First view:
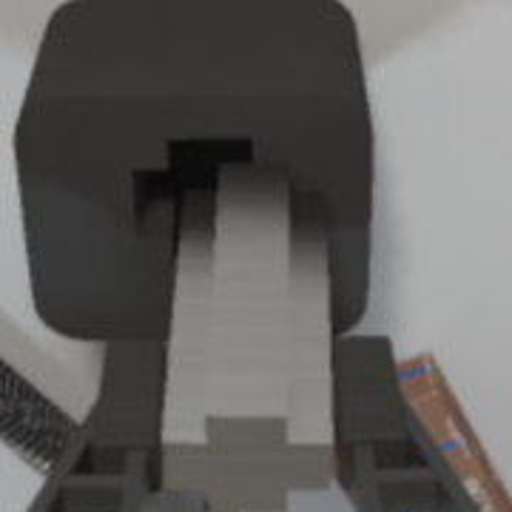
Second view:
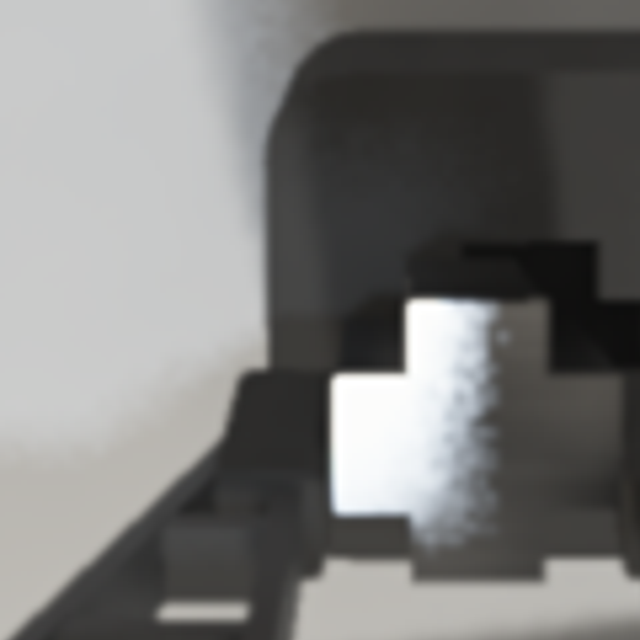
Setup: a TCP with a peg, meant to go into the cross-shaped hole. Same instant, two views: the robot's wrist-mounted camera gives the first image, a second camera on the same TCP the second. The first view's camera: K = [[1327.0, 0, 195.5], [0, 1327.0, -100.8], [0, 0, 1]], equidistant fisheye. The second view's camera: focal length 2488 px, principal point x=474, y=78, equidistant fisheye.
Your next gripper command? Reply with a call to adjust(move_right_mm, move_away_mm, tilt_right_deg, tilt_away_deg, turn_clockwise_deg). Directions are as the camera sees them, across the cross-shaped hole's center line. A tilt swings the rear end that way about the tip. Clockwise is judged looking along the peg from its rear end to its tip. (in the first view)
adjust(-6.0, 0.0, 1, -8, 0)
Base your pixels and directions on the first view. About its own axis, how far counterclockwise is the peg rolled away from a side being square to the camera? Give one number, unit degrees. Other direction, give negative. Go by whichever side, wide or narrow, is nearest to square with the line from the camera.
2
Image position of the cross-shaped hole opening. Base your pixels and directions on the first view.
x=211, y=204
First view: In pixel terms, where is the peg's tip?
x=255, y=215
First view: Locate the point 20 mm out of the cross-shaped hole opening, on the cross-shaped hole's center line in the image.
x=207, y=293
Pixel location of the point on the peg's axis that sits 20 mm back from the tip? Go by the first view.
x=252, y=322
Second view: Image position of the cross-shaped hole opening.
x=529, y=366
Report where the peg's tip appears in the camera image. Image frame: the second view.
x=458, y=371
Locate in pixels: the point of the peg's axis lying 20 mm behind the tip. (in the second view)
x=467, y=401
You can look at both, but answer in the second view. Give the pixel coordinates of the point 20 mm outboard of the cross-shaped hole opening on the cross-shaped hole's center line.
x=539, y=430
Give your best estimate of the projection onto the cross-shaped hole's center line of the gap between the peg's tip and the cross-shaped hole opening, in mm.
2.5
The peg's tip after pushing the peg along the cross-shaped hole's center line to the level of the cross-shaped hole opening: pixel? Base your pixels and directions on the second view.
x=458, y=363
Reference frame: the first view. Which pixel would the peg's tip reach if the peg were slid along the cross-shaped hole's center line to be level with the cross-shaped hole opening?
x=255, y=205
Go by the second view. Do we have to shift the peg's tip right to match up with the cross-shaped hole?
yes
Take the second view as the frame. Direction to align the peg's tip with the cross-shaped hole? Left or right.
right
